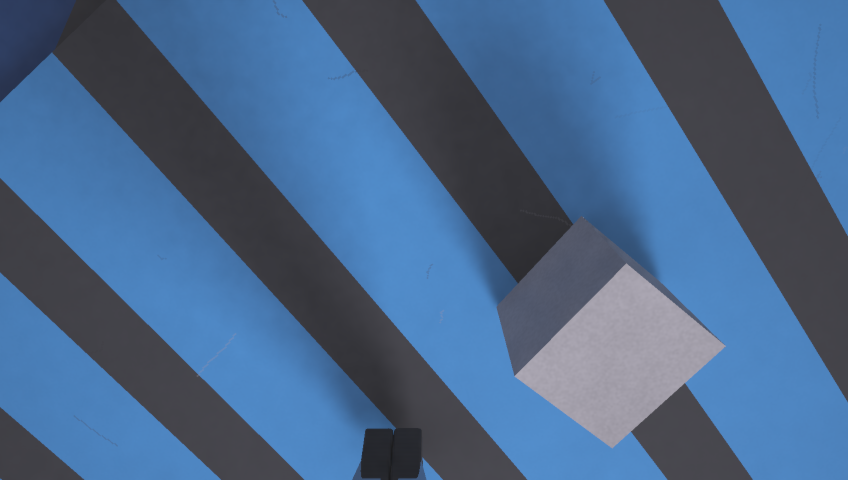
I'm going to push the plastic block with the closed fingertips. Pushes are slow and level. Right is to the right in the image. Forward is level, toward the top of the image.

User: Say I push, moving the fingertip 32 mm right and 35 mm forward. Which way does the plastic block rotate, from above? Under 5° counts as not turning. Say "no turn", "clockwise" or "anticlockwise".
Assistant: clockwise

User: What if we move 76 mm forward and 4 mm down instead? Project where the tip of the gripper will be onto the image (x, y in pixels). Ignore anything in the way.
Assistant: (390, 144)
